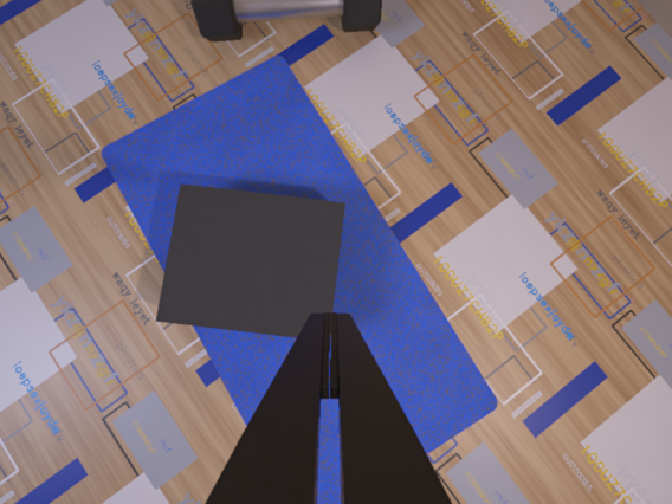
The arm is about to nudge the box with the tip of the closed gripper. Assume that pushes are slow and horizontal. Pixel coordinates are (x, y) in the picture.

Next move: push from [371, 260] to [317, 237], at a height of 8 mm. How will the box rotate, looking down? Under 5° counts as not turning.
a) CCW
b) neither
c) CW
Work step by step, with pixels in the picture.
In the picture, it goes mostly left.
The center of mass is at [258, 263].
The push's line passes above the center of mass.
Pushing left, above the center of mass, turns it counterclockwise.
Answer: a
